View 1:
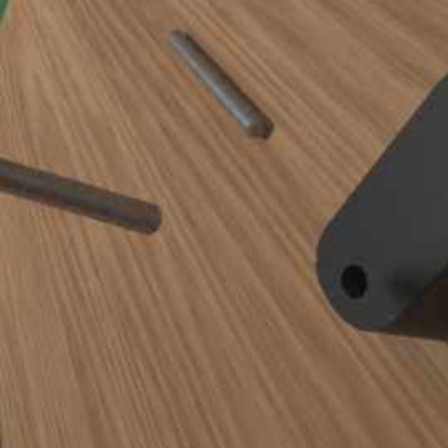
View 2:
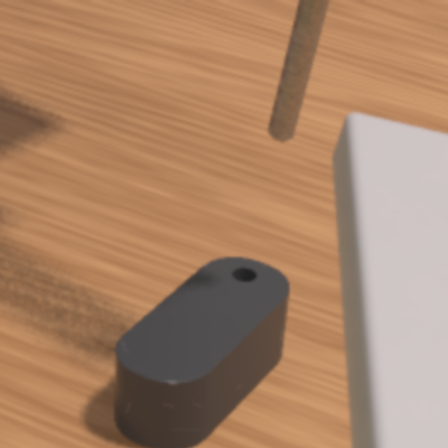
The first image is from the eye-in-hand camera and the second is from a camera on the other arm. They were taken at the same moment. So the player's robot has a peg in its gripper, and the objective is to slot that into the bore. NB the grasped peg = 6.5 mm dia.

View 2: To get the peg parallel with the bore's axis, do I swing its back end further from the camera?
yes
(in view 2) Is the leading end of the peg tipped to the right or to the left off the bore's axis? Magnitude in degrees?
left, 7°
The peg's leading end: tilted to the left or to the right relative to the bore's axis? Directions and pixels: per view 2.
left
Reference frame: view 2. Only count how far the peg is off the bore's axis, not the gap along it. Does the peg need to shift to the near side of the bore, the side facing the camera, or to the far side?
far
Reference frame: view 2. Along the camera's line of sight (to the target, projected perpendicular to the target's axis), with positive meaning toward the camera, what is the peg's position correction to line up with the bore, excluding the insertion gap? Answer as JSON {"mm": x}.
{"mm": -4.6}
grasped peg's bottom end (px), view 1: (156, 221)
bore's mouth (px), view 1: (354, 281)
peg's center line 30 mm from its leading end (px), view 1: (14, 178)
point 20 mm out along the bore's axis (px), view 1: (267, 268)
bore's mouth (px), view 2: (244, 274)
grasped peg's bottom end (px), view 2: (279, 136)
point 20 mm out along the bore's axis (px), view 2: (250, 207)
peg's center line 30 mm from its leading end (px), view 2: (308, 21)
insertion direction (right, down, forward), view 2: [-0.08, 0.75, 0.66]
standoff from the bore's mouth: 0.0426 m
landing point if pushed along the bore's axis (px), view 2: (264, 286)
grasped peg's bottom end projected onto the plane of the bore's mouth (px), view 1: (340, 249)
